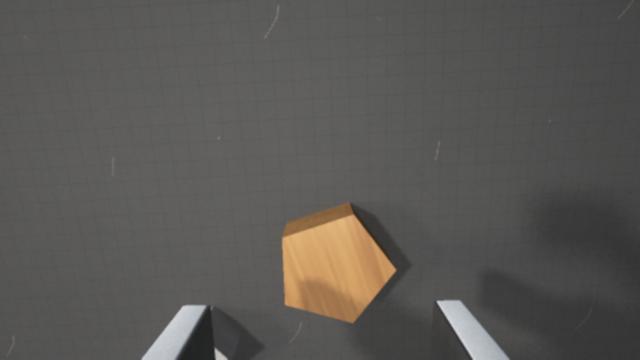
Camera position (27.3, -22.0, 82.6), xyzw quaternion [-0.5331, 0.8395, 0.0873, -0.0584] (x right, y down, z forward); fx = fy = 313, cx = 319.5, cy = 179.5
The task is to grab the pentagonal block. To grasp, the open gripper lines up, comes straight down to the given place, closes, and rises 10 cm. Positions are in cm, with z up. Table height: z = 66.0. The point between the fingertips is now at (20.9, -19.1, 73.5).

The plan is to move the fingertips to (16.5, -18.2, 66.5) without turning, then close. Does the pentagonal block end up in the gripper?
No

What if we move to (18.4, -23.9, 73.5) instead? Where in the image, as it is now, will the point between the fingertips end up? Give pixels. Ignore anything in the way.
(483, 336)

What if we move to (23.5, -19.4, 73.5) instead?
(294, 261)

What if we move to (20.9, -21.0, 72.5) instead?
(370, 291)

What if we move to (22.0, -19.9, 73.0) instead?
(329, 286)

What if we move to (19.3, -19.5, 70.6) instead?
(345, 310)

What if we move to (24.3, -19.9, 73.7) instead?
(298, 234)

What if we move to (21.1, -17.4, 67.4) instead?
(289, 261)

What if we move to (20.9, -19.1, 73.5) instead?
(322, 330)
